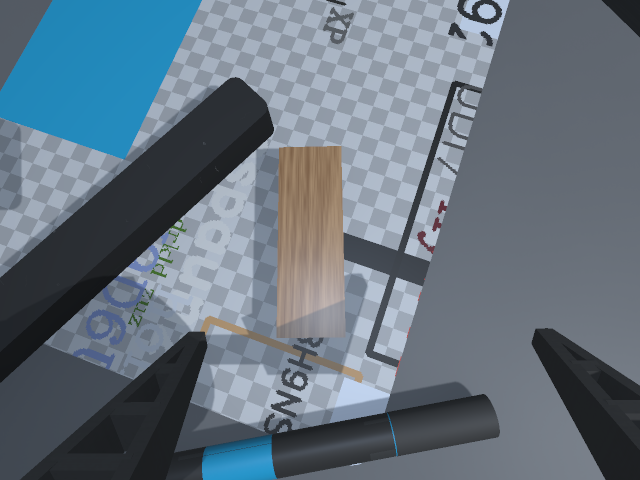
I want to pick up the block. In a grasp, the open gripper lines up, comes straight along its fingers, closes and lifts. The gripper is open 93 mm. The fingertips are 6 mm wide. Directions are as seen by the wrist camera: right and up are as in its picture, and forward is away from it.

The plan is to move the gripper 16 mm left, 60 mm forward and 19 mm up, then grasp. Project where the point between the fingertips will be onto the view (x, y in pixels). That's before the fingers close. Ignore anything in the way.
(315, 259)

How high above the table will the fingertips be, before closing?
10 mm

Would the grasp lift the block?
Yes

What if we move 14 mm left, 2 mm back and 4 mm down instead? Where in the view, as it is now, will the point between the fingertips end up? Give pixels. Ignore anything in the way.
(318, 354)

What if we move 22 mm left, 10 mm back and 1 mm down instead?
(289, 348)

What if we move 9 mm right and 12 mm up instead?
(400, 293)
